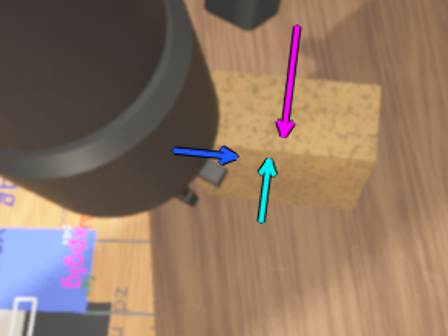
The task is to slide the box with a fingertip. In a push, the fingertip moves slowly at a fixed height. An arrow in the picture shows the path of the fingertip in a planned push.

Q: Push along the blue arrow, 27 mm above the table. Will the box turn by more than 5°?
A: No

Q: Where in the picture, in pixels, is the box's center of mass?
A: (280, 149)

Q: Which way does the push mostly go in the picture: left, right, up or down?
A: right
